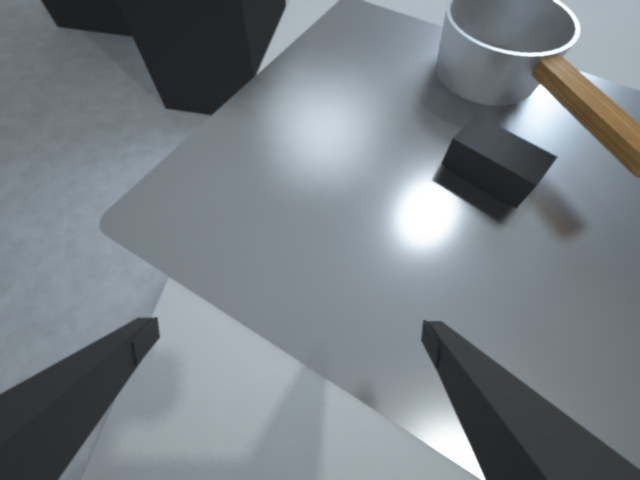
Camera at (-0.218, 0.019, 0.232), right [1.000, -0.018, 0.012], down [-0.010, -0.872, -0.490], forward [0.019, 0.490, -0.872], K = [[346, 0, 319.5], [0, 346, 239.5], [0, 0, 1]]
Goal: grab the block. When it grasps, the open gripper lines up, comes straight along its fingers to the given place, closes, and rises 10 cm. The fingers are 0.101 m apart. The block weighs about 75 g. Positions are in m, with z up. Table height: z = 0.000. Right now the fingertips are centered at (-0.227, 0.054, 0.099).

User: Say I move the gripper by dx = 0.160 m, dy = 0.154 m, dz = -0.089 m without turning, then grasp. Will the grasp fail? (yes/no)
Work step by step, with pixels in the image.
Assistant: Open fingertips: (433, 170) and (554, 171)
Their height above the table: 0.010 m
Way in: clear.
The fingers overlap it by 0.033 m from their tips.
Width at the pads: 0.061 m
Once gripped, the pads press on it about 10° from head-on.
Weight: about 75 g
Center of mass: (495, 160)
The pads can hold that.
Answer: no
